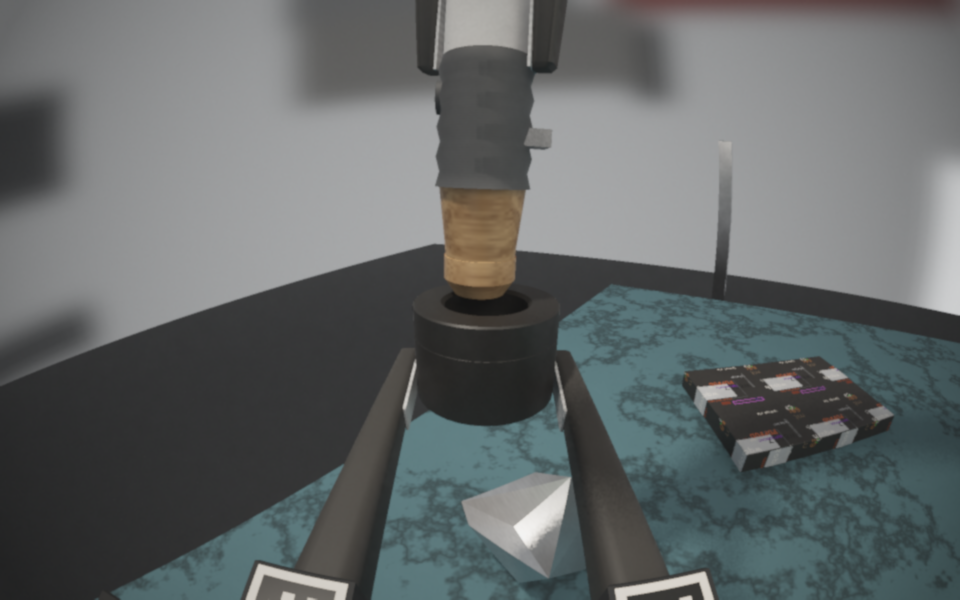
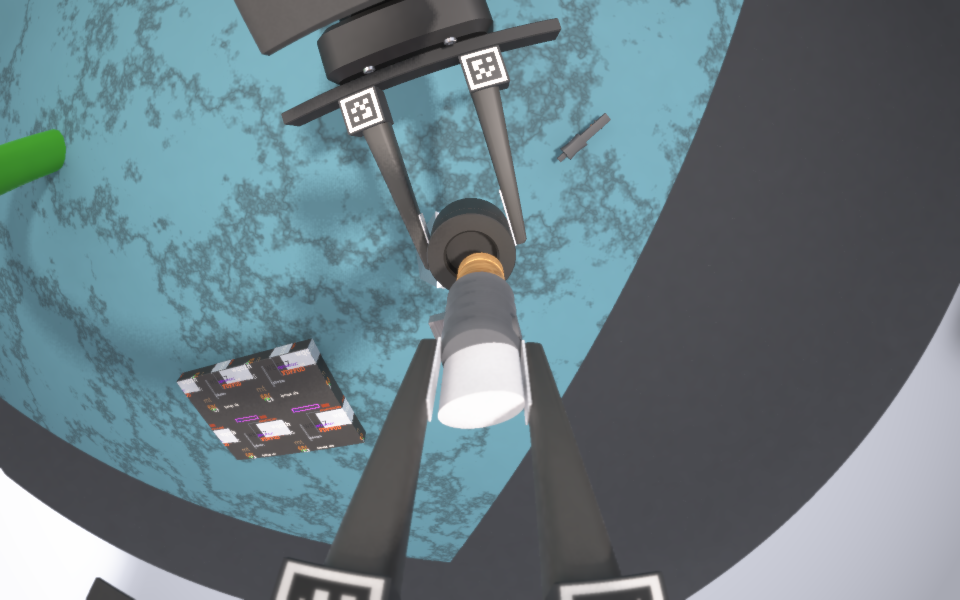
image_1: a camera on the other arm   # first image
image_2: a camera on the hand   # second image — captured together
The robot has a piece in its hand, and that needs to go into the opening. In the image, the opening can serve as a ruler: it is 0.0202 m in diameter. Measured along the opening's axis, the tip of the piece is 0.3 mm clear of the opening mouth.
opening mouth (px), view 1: [486, 300]
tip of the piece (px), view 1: [479, 291]
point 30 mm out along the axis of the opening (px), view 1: [487, 172]
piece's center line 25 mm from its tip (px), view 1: [482, 192]
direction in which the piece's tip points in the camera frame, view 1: [-0.03, 0.95, 0.32]
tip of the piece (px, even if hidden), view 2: [480, 269]
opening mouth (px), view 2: [471, 256]
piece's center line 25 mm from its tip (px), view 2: [480, 300]
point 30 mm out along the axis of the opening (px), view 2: [472, 293]
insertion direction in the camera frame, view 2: [-0.03, -0.49, 0.87]
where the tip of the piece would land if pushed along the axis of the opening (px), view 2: [480, 269]
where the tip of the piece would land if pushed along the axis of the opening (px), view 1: [479, 292]
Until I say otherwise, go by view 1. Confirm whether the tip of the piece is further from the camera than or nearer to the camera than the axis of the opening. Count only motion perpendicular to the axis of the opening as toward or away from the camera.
further
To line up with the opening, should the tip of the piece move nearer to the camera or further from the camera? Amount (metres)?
0.0062 m nearer
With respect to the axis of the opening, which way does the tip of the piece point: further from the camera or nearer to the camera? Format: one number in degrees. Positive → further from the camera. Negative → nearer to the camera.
+1
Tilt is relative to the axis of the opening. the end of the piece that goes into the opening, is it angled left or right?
left
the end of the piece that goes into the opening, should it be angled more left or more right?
right
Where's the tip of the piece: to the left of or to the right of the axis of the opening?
left
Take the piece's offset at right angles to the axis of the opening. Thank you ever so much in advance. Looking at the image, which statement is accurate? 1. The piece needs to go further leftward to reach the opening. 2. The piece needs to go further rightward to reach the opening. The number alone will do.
2
